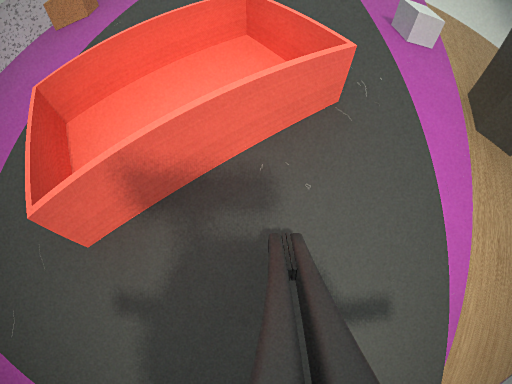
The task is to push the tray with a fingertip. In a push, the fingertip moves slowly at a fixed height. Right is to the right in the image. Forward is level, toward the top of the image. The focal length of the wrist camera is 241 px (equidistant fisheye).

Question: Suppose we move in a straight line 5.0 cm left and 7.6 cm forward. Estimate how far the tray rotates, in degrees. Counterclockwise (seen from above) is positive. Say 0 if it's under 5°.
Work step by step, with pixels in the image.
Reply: The push goes from (284, 237) to (194, 111).
In the image, it goes mostly up.
The center of mass is at (176, 88). Projected to the push's height, it's at (177, 93).
The push's line passes through the center of mass.
Pushing up, through the center of mass, slides it with almost no turn.
Answer: 0
